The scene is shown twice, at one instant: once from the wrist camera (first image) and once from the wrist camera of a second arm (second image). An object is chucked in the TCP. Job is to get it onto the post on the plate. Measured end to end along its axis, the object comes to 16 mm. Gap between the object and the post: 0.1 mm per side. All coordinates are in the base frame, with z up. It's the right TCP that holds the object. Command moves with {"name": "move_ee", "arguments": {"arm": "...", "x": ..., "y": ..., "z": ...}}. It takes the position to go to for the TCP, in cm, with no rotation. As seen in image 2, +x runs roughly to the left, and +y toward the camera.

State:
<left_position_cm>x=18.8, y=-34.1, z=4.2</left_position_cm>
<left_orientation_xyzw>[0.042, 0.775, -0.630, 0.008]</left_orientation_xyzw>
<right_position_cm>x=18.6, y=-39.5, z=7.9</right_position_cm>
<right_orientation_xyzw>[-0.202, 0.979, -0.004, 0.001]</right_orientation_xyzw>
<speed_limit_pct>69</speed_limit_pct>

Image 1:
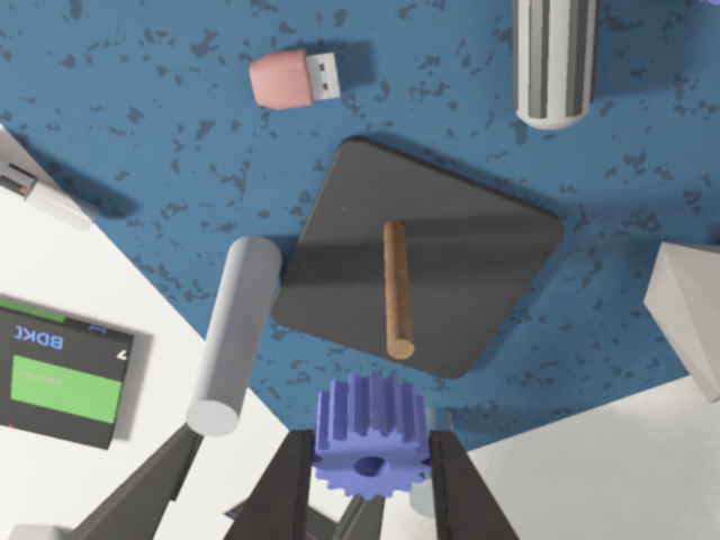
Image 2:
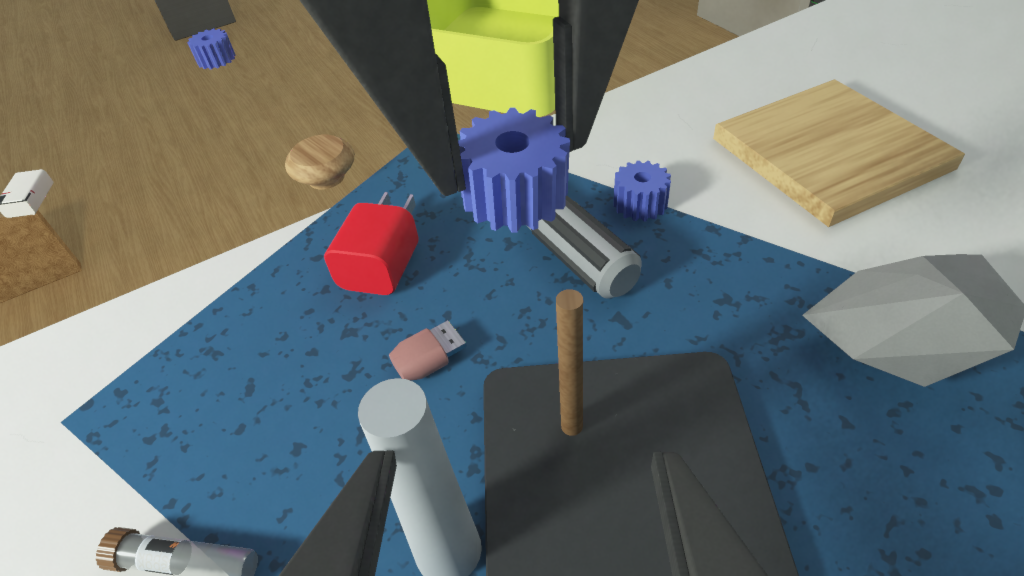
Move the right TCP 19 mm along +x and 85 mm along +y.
{"name": "move_ee", "arguments": {"arm": "right", "x": 20.5, "y": -31.0, "z": 7.9}}

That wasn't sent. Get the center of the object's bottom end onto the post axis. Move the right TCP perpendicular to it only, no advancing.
{"name": "move_ee", "arguments": {"arm": "right", "x": 17.4, "y": -38.8, "z": 7.9}}
